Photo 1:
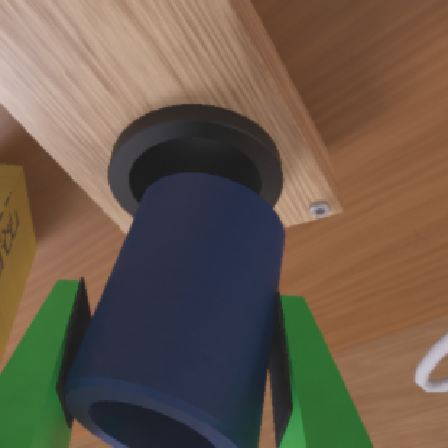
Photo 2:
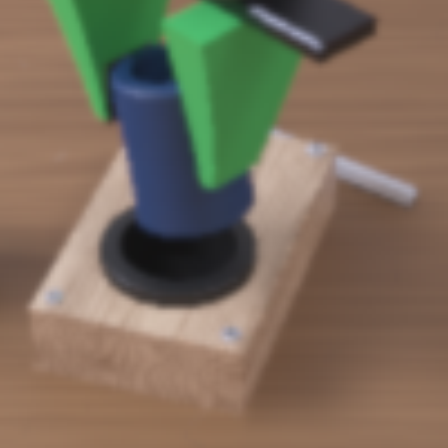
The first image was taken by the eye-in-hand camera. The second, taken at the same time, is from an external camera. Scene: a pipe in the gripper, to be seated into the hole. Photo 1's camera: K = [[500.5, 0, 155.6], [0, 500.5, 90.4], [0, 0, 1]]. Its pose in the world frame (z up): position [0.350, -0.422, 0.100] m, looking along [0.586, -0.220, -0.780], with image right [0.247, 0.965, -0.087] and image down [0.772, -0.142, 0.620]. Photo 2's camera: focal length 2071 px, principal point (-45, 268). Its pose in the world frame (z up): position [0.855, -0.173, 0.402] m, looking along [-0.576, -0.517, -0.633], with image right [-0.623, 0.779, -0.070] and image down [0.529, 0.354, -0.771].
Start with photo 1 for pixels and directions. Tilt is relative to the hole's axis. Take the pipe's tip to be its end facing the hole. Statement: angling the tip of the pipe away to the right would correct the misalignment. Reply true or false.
false
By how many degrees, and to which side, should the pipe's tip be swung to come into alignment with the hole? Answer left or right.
12 degrees, left
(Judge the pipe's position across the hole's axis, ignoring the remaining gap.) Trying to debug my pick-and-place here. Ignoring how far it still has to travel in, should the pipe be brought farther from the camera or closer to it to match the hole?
Farther
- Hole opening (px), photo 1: (194, 185)
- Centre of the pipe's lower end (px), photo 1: (210, 224)
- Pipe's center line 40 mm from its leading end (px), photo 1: (162, 399)
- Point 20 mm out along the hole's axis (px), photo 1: (191, 249)
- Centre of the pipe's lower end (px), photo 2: (195, 205)
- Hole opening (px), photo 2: (177, 243)
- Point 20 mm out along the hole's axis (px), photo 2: (177, 190)
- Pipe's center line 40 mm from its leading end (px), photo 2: (175, 83)
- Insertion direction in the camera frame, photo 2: [0.07, 0.77, 0.63]
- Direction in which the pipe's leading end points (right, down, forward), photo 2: [0.20, 0.85, 0.48]
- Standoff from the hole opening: 15.0 mm
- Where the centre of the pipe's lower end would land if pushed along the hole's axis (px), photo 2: (195, 244)
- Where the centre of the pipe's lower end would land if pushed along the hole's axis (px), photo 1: (210, 177)
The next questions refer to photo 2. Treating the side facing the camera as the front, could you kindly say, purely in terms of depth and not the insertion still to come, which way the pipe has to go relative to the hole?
Toward the back
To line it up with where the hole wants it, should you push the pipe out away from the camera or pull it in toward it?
Push out
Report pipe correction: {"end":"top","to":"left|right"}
{"end":"top","to":"right"}
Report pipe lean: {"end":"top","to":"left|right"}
{"end":"top","to":"left"}
